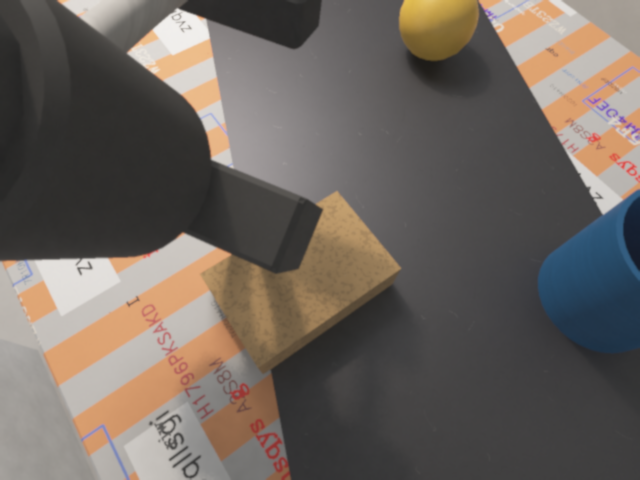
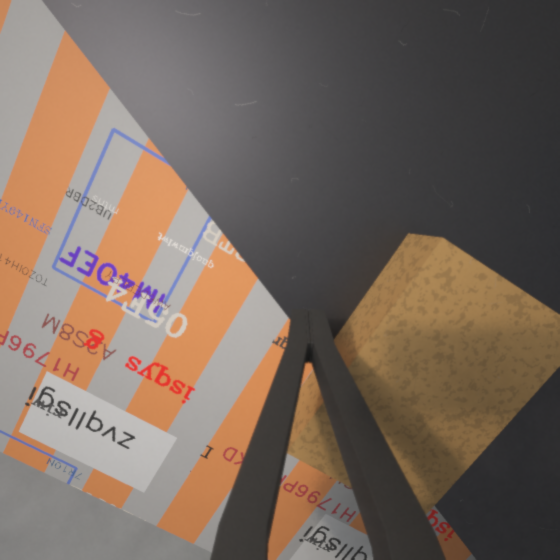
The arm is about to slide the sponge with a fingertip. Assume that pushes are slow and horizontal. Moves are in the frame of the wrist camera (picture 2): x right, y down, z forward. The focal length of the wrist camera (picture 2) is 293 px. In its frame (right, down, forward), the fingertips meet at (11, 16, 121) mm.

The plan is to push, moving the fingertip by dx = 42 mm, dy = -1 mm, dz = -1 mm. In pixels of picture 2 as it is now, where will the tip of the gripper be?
(411, 318)

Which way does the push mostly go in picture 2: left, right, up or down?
right

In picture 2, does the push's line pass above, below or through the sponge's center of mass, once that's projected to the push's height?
Above it

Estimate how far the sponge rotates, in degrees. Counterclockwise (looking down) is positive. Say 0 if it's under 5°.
-19
